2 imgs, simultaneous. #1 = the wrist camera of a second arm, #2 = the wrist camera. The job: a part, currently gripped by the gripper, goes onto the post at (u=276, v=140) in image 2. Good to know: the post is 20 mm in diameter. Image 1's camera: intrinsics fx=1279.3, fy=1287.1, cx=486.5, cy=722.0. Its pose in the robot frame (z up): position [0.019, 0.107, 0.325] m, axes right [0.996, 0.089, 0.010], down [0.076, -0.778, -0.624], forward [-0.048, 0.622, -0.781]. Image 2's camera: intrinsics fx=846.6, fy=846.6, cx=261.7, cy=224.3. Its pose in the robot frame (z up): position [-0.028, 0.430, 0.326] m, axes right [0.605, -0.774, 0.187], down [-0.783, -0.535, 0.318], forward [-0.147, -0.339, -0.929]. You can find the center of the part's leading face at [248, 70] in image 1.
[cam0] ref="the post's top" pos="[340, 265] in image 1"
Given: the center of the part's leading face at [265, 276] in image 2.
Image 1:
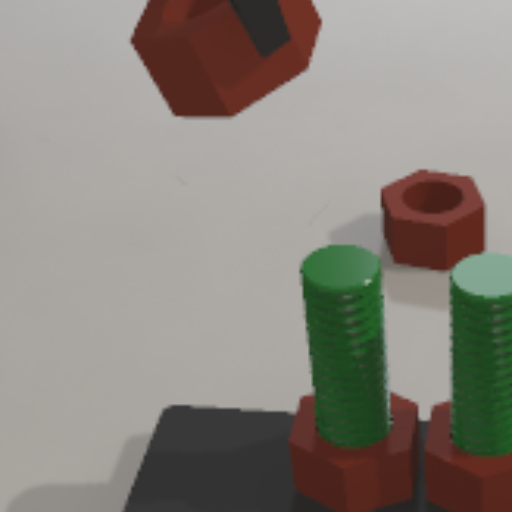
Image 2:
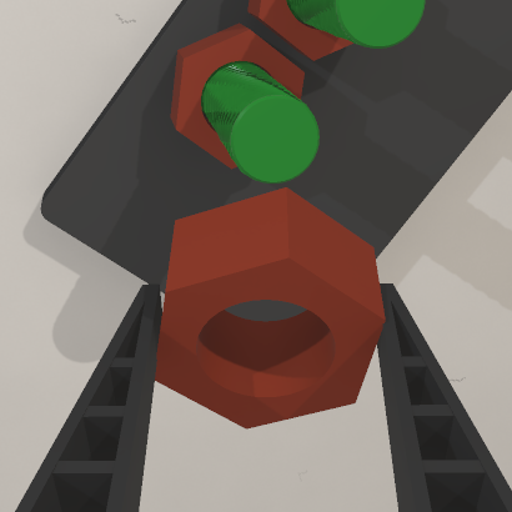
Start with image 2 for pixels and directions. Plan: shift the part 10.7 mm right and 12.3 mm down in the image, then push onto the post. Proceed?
No. That move goes the wrong way. Swing the part's rear end 10 degrees right and 19 degrees up in the image, pivoting on its leading end. Move the part 10.7 mm right and 12.3 mm up in the image. Then push it straight on.

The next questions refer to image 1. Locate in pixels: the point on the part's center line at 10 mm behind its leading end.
[224, 24]

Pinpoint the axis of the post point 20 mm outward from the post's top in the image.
[333, 184]

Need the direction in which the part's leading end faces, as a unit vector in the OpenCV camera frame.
[0.36, 0.56, 0.75]

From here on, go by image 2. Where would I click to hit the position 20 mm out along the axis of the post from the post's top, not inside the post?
[297, 164]

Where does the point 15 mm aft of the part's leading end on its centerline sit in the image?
[265, 341]

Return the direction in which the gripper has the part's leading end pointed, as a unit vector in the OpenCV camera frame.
[0.00, -0.61, 0.79]

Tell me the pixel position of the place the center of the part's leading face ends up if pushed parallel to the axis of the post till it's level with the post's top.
[226, 199]

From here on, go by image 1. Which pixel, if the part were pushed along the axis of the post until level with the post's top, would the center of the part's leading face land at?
[273, 259]
